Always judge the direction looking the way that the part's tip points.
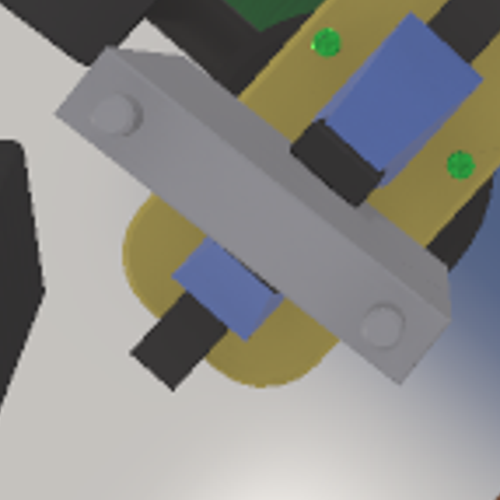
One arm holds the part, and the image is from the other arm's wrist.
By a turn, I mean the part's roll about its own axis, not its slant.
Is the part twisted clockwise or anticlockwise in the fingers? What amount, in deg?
4° clockwise
